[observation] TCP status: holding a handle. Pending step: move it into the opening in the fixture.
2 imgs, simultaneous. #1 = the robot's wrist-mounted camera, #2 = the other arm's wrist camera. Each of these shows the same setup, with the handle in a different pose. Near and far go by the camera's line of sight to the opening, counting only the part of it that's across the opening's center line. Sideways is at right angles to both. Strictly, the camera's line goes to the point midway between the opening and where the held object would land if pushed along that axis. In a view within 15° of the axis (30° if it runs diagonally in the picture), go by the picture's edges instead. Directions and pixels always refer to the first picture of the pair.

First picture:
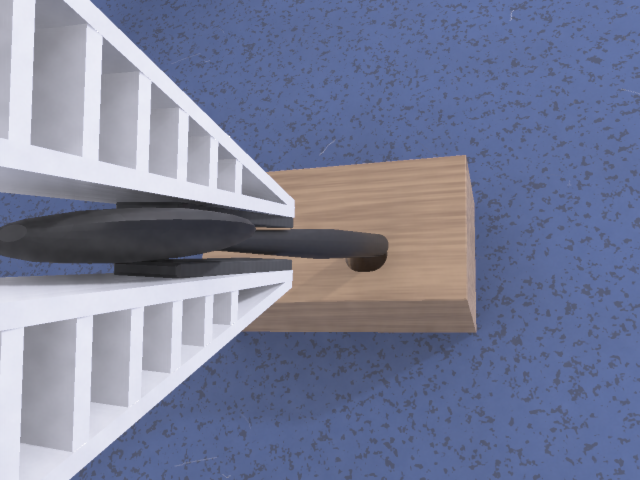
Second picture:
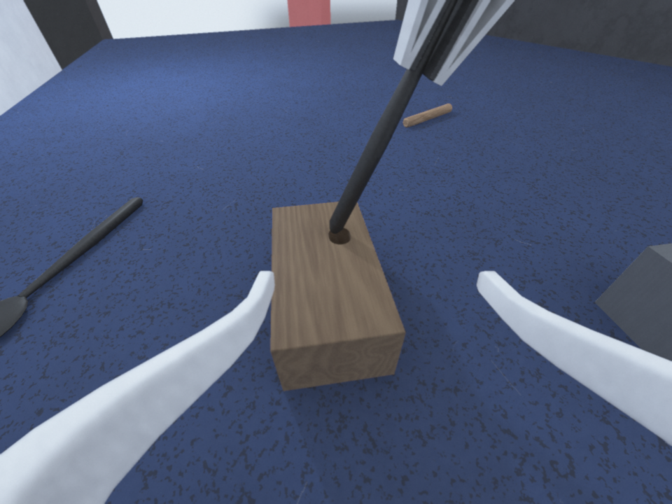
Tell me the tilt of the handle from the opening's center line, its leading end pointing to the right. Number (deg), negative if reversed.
13
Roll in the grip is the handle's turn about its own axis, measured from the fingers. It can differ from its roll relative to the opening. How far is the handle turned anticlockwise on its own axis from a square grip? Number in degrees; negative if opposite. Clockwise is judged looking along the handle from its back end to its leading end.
10
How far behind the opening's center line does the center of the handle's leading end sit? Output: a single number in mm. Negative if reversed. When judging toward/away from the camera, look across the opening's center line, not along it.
0.5
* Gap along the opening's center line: 1.0 mm

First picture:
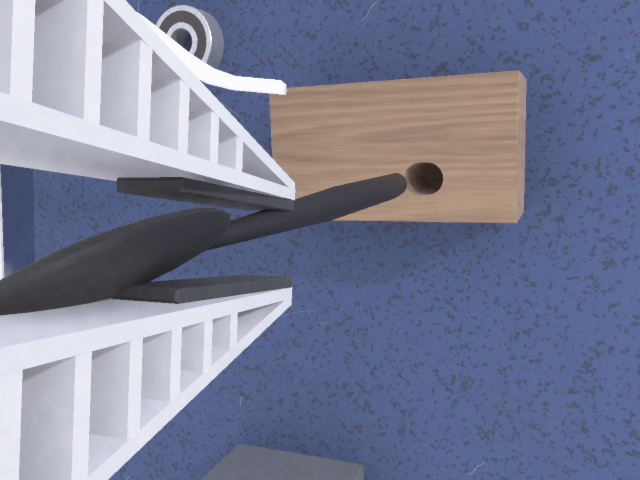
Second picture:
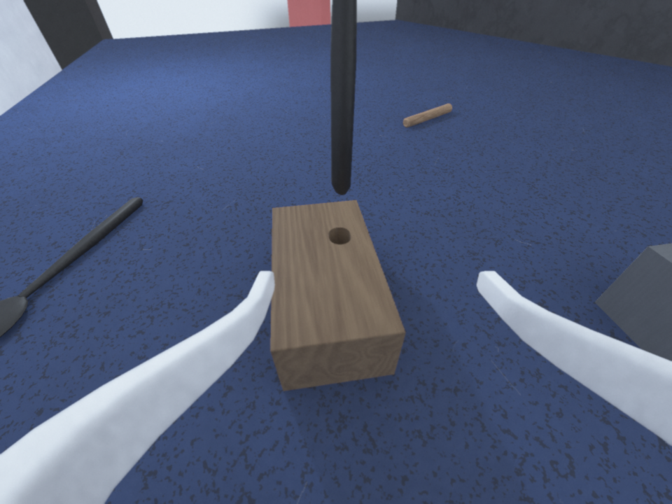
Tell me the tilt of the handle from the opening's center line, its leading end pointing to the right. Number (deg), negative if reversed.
2
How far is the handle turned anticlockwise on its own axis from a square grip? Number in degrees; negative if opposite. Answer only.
30
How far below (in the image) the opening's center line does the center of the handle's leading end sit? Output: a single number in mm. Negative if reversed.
0.3
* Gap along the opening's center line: 28.4 mm

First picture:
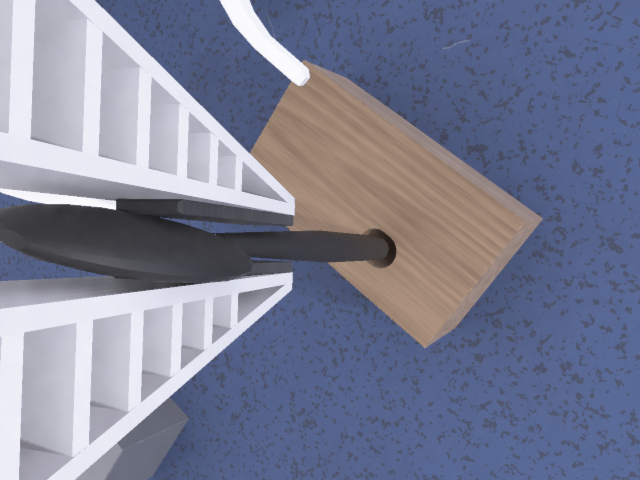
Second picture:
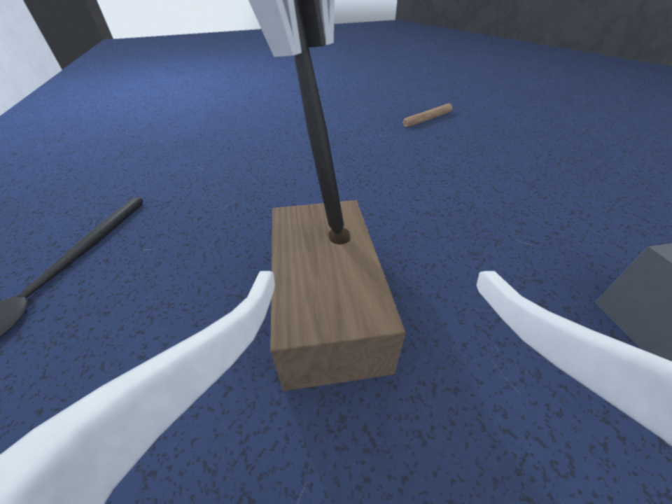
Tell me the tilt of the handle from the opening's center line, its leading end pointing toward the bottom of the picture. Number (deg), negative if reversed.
3
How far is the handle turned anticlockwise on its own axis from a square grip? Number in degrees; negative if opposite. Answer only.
-17
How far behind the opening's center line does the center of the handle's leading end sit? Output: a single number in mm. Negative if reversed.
-1.3
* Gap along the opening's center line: 3.0 mm

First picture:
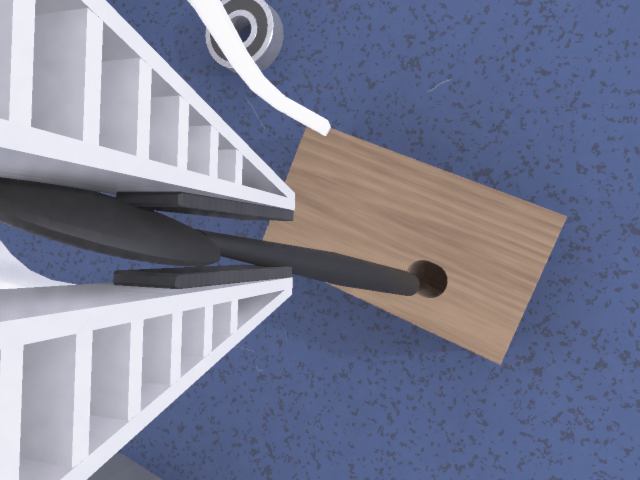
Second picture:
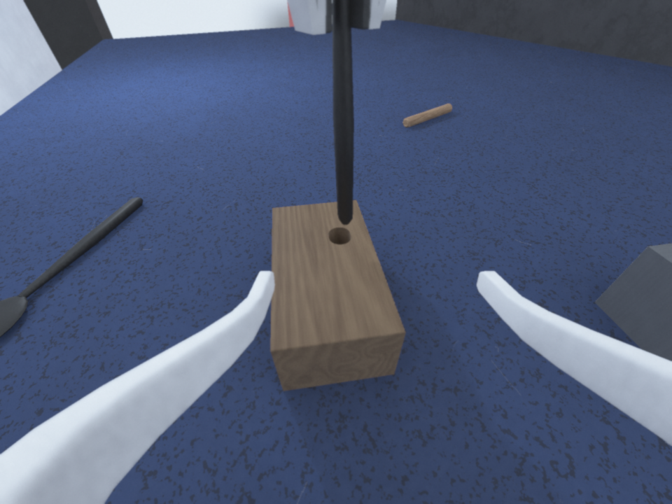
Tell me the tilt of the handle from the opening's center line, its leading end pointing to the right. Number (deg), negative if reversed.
8
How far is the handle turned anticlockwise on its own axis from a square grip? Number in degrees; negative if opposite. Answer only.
-20
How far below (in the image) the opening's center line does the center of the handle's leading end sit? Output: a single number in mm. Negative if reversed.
1.1
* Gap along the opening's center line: 11.6 mm

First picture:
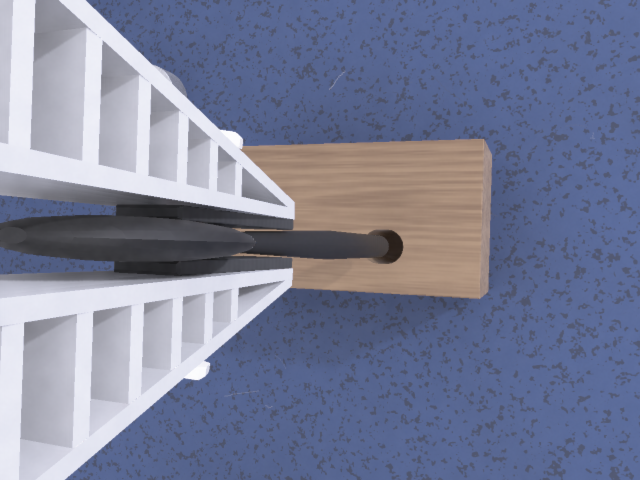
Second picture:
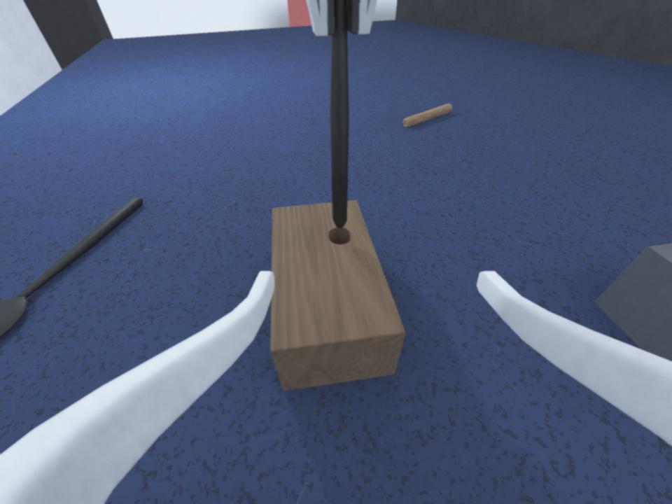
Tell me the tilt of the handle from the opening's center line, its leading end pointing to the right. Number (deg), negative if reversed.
0
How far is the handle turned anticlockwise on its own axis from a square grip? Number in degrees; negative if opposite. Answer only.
0
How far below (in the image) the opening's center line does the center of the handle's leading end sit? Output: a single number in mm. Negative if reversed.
0.0
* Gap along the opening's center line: 7.4 mm
